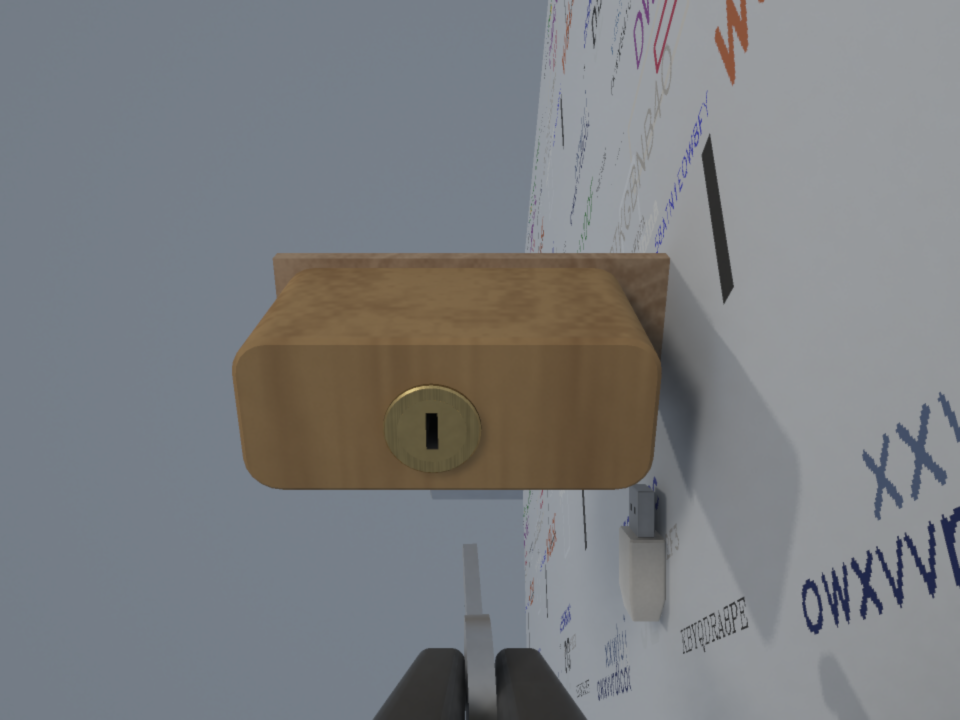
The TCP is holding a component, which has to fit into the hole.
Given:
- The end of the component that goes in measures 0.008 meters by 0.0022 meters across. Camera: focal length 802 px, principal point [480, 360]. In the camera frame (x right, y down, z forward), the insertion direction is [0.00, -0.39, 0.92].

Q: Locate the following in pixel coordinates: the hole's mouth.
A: [431, 431]

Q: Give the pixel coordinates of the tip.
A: [469, 552]

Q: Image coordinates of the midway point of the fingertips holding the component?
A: [480, 685]

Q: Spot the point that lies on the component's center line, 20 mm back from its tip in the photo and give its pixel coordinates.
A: [475, 640]

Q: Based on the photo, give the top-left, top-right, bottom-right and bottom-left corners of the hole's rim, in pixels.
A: [425, 412], [437, 412], [438, 449], [426, 449]

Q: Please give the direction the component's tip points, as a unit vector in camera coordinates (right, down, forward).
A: [-0.05, -0.40, 0.92]

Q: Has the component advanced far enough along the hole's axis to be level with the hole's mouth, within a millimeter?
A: No

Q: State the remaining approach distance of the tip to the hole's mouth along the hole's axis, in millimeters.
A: 34 mm

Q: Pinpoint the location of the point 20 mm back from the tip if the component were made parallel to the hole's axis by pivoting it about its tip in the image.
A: [467, 639]

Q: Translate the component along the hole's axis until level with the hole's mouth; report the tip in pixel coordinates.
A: [471, 449]

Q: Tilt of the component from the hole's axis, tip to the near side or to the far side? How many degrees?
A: 0°

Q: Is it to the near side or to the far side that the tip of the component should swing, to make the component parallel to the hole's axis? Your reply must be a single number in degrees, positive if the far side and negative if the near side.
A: 0

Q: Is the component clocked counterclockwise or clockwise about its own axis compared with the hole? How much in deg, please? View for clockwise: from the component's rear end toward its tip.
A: 0°

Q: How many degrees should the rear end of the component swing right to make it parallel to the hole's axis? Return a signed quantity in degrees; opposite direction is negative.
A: -3

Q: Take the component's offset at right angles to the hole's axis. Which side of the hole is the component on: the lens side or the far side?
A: the far side

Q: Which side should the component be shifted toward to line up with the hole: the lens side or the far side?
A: the lens side
